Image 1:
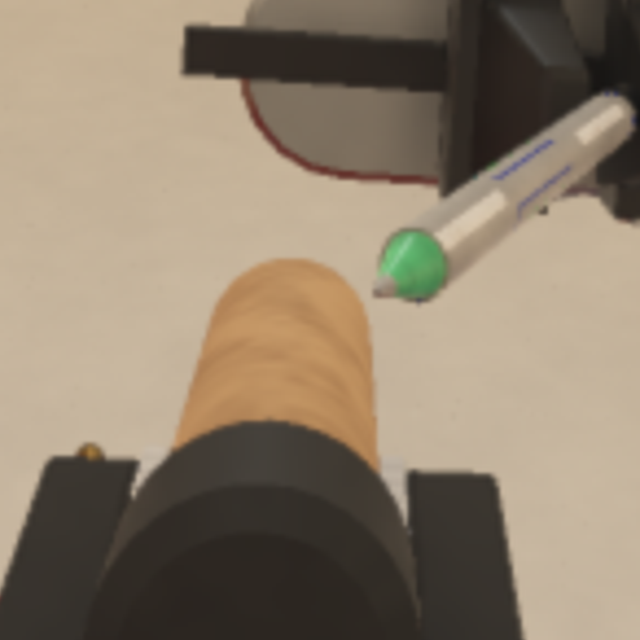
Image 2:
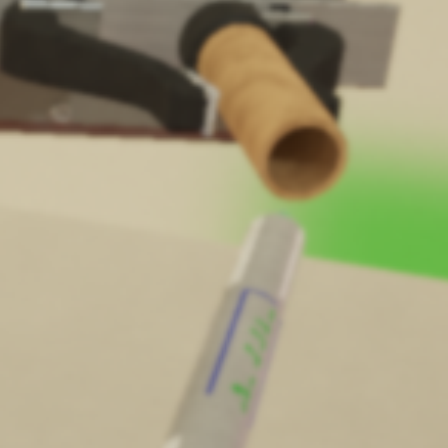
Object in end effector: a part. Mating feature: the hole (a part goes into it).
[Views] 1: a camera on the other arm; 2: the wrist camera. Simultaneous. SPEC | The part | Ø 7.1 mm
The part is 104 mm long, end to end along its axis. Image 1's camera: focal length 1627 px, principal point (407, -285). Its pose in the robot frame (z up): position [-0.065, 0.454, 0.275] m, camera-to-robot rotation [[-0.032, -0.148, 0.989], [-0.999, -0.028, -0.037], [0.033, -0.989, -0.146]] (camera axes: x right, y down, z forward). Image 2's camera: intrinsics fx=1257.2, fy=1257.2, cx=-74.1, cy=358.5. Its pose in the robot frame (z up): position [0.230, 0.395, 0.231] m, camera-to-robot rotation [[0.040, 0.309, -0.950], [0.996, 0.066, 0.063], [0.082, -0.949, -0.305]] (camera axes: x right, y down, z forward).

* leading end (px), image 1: (376, 293)
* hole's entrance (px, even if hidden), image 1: (289, 341)
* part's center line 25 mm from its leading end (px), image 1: (462, 229)
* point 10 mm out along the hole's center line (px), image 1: (293, 308)
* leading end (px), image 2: (284, 212)
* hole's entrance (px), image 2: (303, 160)
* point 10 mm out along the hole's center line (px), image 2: (323, 189)
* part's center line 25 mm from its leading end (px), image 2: (258, 288)
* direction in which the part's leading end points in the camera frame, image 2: [0.35, -0.44, 0.83]
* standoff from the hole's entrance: 17.2 mm
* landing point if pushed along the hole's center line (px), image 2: (252, 159)
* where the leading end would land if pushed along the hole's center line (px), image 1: (380, 349)
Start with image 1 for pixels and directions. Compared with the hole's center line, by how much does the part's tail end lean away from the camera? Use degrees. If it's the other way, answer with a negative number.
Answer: -2
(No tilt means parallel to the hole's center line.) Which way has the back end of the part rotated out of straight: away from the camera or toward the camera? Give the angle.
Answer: Toward the camera, 2°
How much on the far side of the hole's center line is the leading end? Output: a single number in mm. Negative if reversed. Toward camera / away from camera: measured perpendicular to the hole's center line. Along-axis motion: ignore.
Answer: +0.6
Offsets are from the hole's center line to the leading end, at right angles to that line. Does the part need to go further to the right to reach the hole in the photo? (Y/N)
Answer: N
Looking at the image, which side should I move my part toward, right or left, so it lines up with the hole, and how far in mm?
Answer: Left, 7.2 mm
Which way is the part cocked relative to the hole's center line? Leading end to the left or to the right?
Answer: left
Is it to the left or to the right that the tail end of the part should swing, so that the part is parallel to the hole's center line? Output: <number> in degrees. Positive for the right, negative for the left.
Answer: -22
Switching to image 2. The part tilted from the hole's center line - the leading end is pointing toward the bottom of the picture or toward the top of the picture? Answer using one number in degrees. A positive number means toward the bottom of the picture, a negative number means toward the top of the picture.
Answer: +4
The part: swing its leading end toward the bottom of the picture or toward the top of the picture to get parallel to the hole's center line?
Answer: up
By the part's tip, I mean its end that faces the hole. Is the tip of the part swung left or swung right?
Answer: It's swung right.
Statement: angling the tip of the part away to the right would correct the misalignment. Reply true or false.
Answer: false
